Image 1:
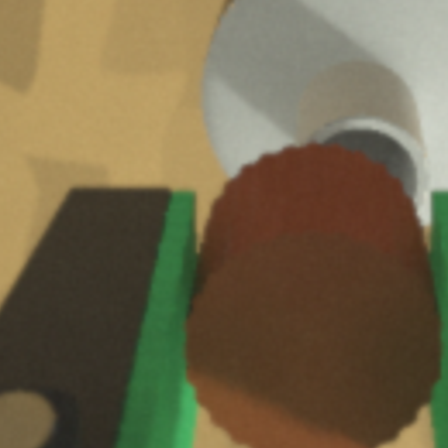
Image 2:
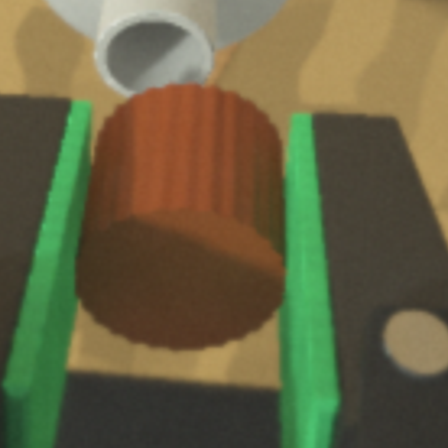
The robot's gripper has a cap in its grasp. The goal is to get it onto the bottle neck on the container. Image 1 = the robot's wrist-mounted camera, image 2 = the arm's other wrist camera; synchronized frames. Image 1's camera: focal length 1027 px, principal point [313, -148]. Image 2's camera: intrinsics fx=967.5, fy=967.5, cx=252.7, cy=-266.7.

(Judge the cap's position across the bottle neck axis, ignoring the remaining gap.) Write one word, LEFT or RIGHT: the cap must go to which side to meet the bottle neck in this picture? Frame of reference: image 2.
LEFT
